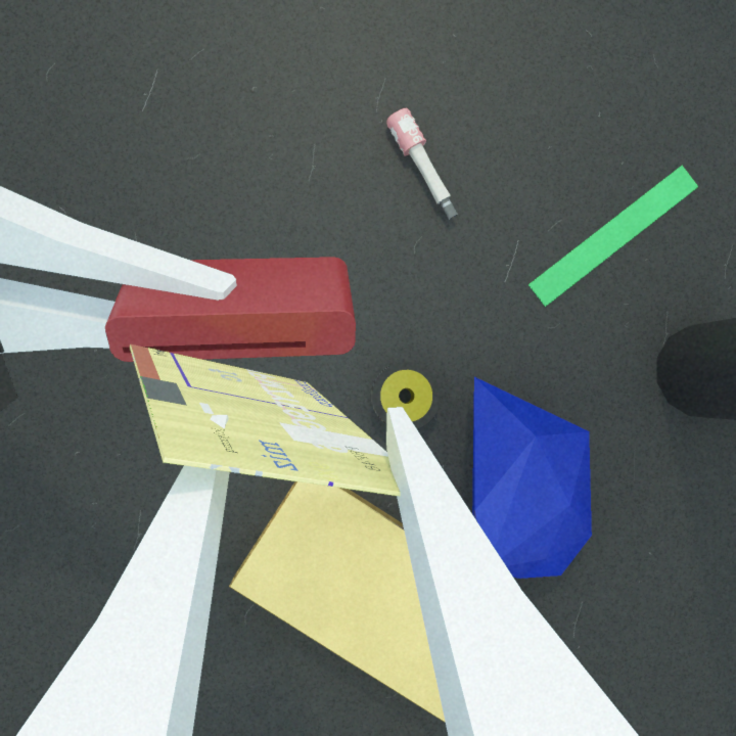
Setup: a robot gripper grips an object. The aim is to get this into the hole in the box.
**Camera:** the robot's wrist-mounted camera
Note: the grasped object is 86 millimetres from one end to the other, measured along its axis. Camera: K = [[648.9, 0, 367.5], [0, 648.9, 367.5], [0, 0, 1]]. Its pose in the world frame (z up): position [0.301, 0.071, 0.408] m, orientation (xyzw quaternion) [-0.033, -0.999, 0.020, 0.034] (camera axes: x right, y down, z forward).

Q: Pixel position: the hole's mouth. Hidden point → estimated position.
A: [215, 347]
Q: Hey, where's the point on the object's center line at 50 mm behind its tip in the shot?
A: [265, 418]
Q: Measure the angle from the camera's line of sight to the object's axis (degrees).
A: 18°
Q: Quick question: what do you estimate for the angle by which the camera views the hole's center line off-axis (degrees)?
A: 35°
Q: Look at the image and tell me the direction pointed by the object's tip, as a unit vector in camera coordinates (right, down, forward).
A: [-0.39, -0.25, 0.89]
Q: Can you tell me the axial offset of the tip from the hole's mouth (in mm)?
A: 9.1 mm
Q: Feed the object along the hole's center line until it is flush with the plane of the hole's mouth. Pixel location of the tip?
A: [226, 348]
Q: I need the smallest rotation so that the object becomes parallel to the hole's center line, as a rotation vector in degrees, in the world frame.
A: [-19, 14, -12]
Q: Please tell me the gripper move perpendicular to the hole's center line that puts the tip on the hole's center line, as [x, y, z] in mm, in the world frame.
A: [3.2, -0.5, 0.4]
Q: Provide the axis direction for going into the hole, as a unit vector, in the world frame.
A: [0.00, -0.63, -0.78]
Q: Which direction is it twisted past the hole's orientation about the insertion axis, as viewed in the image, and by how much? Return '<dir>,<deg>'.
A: clockwise,22
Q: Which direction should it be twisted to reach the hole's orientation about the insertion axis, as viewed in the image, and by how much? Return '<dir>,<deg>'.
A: counterclockwise,22
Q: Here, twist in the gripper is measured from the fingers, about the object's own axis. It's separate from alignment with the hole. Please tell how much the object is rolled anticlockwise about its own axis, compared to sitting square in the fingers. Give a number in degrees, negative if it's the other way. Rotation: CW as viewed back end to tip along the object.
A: -19
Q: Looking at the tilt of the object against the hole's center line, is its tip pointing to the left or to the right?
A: Left
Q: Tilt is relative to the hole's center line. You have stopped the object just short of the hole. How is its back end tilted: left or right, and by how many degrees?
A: Right, 12°
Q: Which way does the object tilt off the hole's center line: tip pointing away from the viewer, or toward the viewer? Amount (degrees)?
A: Away, 24°
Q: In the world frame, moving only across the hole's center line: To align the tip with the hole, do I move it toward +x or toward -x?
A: +x
